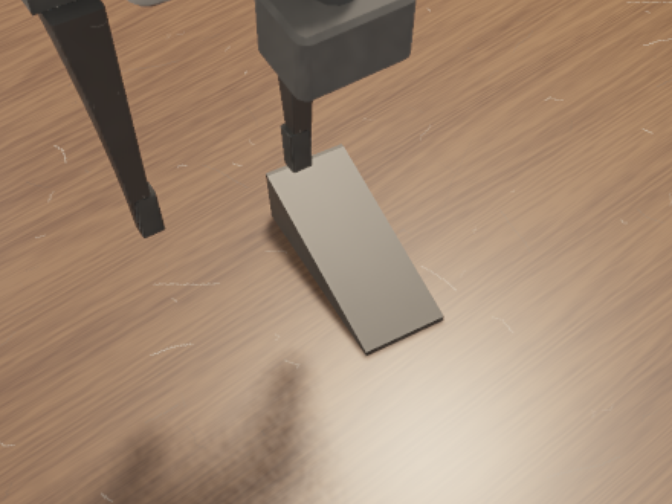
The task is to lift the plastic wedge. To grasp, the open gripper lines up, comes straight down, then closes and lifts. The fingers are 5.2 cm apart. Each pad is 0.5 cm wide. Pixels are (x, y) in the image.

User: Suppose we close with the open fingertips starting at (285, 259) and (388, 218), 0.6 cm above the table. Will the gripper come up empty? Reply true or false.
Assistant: false
